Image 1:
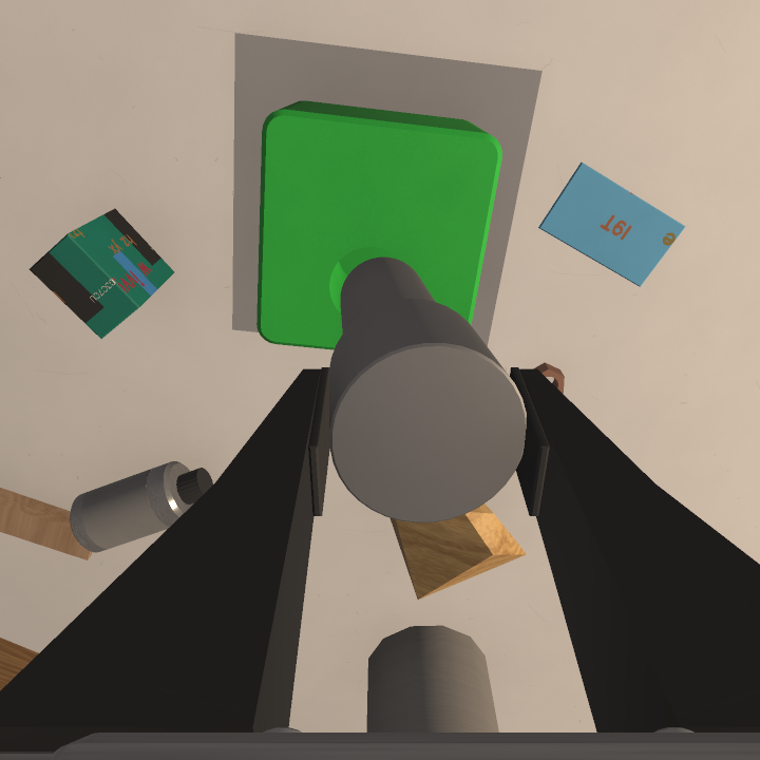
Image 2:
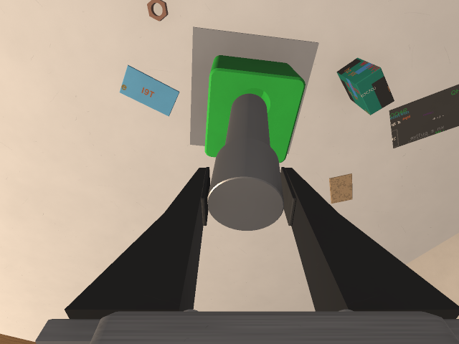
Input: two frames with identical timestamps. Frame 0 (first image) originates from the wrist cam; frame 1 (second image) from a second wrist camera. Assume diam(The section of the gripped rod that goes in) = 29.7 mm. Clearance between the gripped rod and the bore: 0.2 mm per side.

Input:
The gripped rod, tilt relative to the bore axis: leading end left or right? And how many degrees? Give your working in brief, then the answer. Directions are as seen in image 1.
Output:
Leading end at (382, 298)
50 mm back along its center line: (396, 341)
If it were straight, that would be at (382, 356)
The difference has a component of 13.6 px right
At about 3.58 px/mm, that's 13.6 / 3.58 = 3.8 mm
Its tail end leans asin(3.8 / 50) = 4° that way, so its leading end points left
=> Left, 4°

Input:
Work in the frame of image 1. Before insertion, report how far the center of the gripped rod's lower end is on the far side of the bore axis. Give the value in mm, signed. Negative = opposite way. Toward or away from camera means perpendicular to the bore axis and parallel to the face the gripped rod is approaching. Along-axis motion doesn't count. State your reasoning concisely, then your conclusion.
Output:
Image 1: leading end at (382, 298), bore at (370, 287)
Image 2: leading end at (248, 109), bore at (253, 105)
Let g be the gap along the axis, d the offset away from image 1's camera, and s the offset to the right in image 1
s ≈ 4.4 mm
In image 1 it looks 3.5 mm out along the axis: 0.31 g + 0.95 d - 0.03 s = 3.5
In image 2 it looks 2.7 mm out along the axis: 0.34 g - 0.9 d - 0.27 s = 2.7
Solving: g = 11.6 mm, d = 0.0 mm
=> 0.0

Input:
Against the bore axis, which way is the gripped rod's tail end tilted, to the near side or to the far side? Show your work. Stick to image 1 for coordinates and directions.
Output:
Leading end at (382, 298)
50 mm back along its center line: (396, 341)
If it were straight, that would be at (382, 356)
The difference has a component of 14.4 px to the near side
At about 3.3 px/mm, that's 14.4 / 3.3 = 4.4 mm
Its tail end leans asin(4.4 / 50) = 5° that way, so its leading end points to the far side
=> Near side

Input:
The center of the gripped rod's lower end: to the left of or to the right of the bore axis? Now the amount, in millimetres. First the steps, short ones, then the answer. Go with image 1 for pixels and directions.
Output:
Leading end at (382, 298), bore at (370, 287)
Gap along the axis ≈ 11.7 mm
Pushed straight in, it lands at (382, 288)
Its miss has a component of 11.9 px right
Scale that way ≈ 2.73 px/mm
Offset = 11.9 / 2.73 = 4.4 mm
=> Right, 4.4 mm
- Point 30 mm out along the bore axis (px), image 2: (256, 118)
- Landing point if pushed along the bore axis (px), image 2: (248, 105)

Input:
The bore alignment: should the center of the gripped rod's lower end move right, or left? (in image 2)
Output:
Right

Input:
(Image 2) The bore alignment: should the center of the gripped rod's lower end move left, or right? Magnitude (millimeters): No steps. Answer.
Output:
Right, 4.2 mm
